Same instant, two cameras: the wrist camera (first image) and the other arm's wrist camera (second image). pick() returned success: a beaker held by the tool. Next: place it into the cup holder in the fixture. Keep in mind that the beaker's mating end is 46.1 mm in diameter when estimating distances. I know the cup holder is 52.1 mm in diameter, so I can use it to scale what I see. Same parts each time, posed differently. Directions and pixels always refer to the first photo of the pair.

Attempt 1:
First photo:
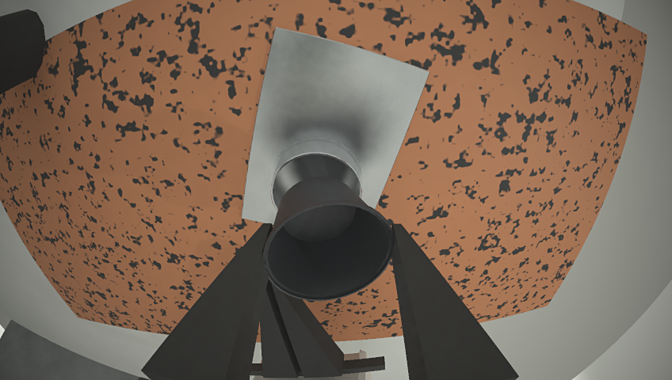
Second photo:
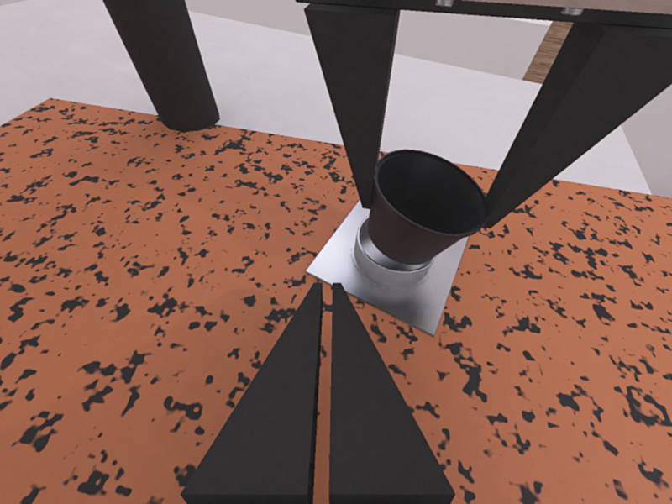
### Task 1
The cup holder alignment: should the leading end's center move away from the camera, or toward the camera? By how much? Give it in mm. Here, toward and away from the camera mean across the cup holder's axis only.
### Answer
5.1 mm toward

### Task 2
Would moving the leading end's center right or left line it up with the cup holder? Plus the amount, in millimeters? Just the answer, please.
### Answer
1.6 mm left

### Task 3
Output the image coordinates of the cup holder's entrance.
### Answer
[316, 194]

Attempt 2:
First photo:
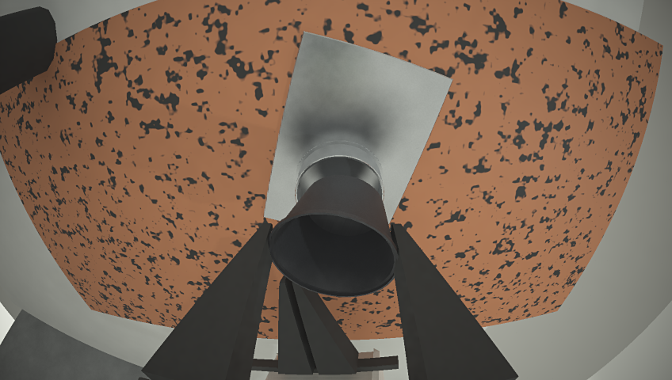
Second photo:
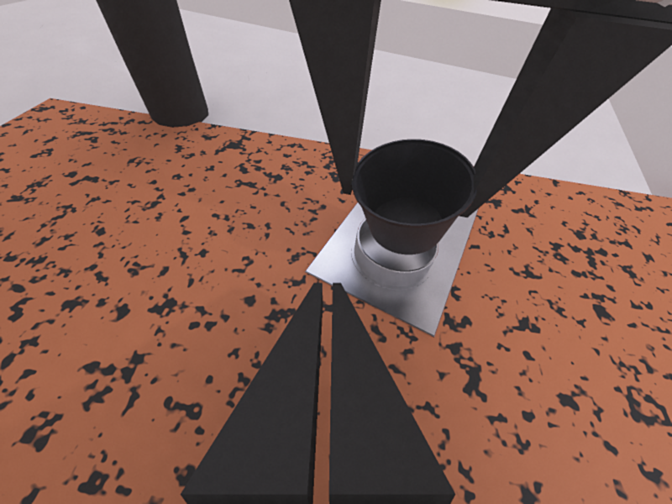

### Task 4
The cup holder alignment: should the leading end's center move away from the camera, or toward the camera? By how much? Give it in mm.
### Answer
0.8 mm away

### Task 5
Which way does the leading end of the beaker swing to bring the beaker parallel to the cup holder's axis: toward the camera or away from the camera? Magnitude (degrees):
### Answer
7 deg away

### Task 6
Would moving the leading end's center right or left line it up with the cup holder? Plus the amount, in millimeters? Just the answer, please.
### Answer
2.4 mm left

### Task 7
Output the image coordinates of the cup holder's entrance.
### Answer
[339, 196]

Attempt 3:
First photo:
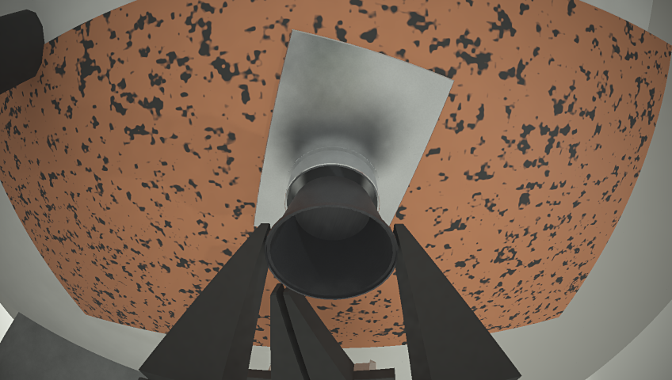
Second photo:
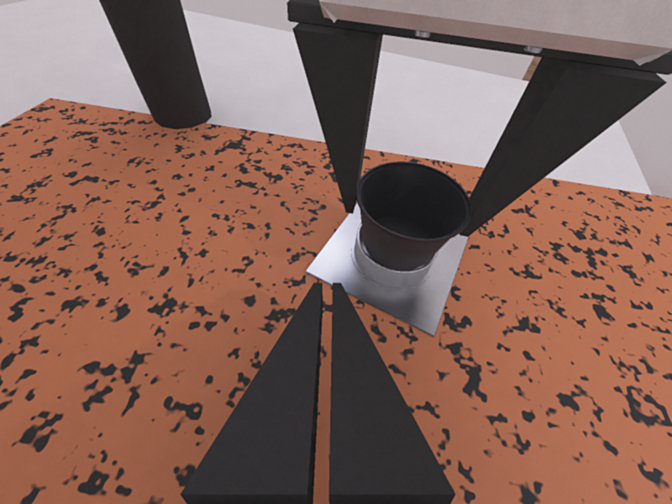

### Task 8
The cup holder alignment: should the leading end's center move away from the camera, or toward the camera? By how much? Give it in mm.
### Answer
2.8 mm toward

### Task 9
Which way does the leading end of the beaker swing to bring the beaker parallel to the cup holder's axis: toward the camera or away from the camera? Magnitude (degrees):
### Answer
0 deg

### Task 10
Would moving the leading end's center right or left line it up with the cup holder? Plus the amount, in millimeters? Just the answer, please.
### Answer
0.3 mm left

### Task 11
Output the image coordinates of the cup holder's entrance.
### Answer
[332, 206]

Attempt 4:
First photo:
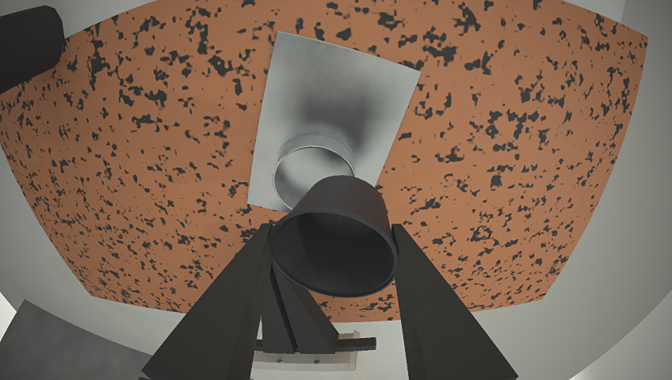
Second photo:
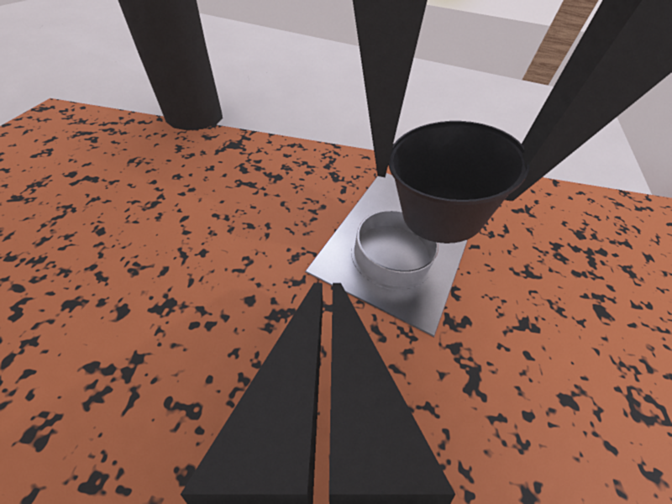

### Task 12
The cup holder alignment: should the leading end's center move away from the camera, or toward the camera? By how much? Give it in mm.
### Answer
2.6 mm away

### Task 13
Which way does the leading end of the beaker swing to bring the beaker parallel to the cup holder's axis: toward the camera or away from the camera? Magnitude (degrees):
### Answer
4 deg away

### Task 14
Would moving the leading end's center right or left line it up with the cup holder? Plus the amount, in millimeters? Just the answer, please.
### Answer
20.2 mm left

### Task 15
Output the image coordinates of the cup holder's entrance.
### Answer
[313, 183]
